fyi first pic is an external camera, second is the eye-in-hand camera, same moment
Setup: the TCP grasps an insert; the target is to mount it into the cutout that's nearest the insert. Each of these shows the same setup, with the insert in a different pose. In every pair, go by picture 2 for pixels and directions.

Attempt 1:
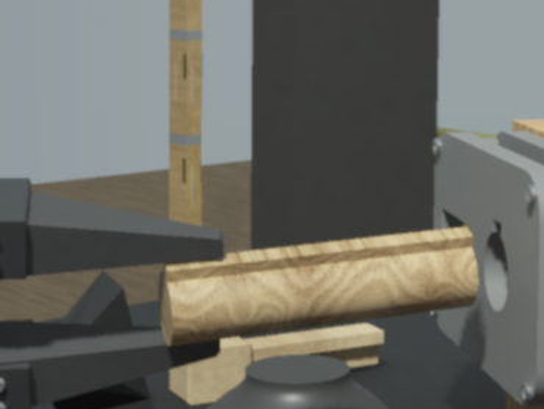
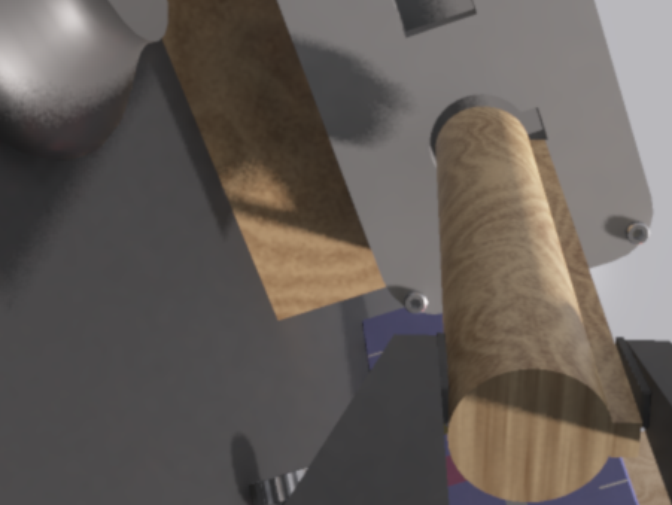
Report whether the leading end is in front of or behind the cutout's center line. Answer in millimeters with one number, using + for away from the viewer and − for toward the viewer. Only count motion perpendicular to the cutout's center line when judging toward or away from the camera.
-1

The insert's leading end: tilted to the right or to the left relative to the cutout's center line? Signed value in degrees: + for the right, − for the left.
3

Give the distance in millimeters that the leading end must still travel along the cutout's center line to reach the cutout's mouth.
9 mm

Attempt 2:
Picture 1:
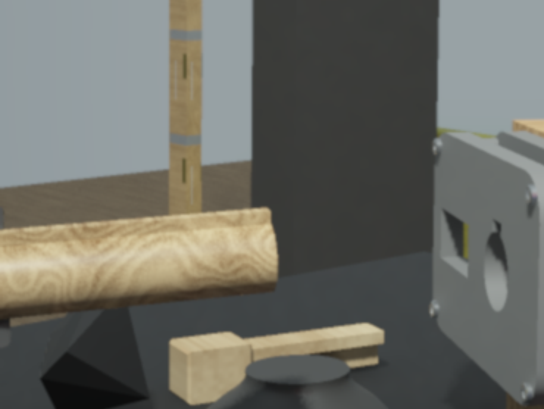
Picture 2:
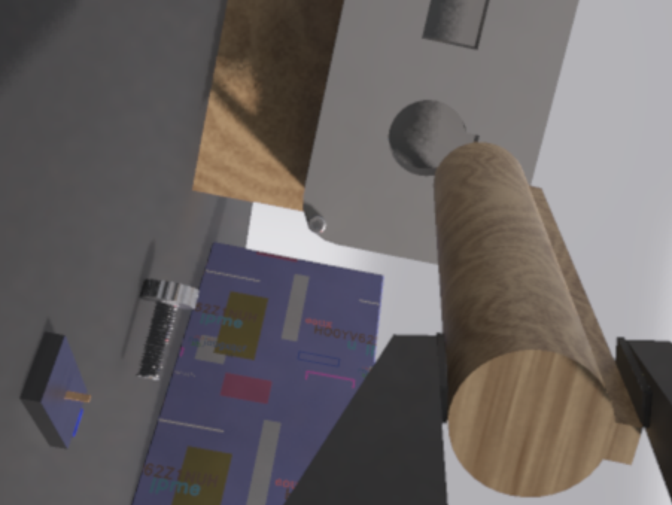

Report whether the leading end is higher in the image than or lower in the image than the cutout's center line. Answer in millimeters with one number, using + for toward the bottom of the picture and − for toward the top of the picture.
-6

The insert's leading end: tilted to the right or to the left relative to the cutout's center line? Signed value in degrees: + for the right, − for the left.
3

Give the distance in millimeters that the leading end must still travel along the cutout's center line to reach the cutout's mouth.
64 mm
